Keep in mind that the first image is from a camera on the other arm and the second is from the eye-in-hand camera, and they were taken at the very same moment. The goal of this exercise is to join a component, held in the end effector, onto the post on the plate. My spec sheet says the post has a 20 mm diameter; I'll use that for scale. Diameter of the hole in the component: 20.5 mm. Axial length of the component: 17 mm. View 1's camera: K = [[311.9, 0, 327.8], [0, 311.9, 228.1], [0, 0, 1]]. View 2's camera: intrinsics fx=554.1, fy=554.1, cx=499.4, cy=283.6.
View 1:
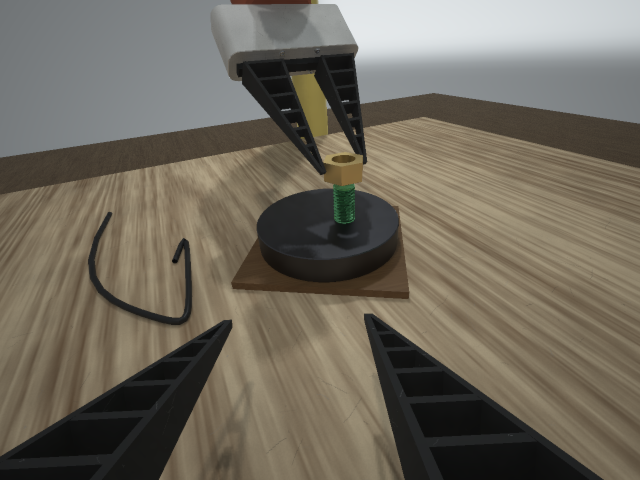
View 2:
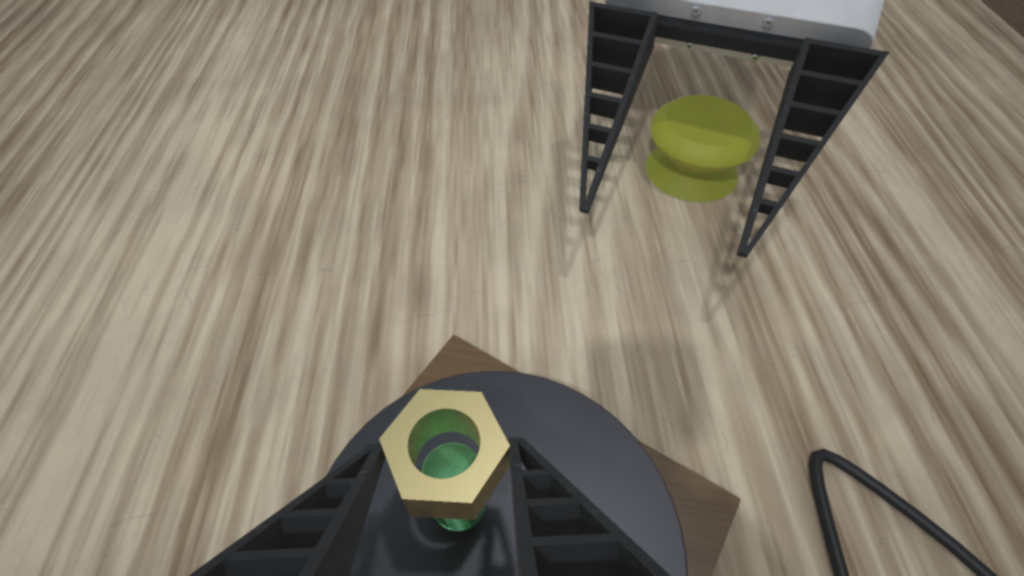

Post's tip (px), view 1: [343, 185]
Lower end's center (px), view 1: [343, 177]
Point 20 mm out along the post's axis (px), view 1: [343, 163]
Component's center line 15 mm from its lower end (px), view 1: [343, 161]
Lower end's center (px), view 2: [449, 463]
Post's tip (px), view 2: [451, 471]
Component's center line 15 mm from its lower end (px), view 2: [444, 444]
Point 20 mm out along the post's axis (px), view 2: [445, 447]
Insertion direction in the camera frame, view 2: [0.01, 0.61, 0.79]
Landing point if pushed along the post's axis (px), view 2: [451, 471]
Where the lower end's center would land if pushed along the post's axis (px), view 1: [344, 185]
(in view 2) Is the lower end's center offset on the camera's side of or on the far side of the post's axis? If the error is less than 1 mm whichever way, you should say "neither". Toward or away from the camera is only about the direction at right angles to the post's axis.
neither
